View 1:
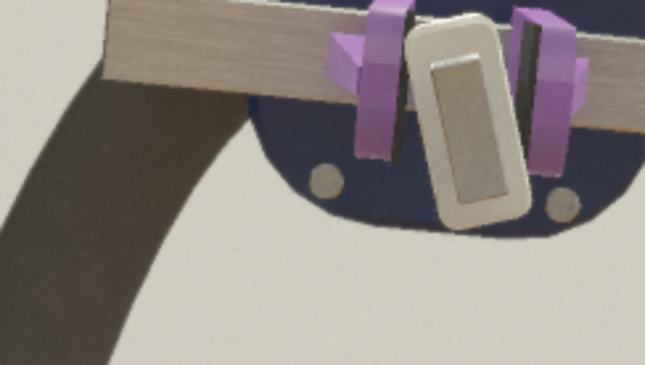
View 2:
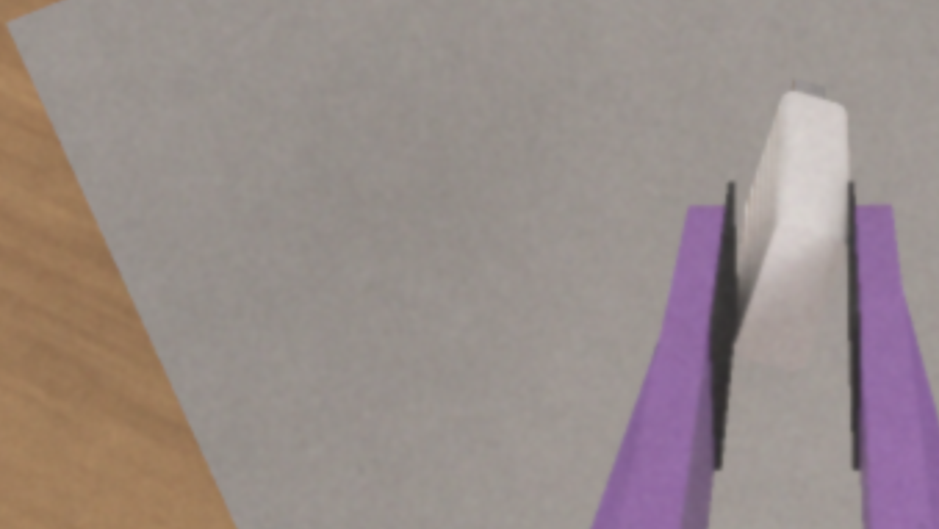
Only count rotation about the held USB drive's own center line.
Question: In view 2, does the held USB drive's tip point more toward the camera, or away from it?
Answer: away
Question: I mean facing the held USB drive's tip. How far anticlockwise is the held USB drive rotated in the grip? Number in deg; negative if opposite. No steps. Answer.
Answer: 18
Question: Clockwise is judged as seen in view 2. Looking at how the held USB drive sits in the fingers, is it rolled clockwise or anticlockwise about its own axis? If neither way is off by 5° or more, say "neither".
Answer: clockwise
